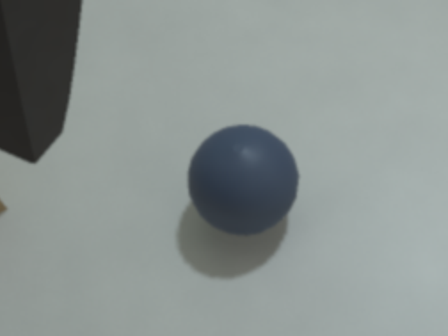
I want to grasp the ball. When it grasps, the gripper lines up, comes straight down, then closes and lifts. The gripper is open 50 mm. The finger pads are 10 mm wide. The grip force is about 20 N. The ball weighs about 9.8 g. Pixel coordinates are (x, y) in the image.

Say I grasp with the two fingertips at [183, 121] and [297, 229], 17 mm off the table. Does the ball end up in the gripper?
Yes
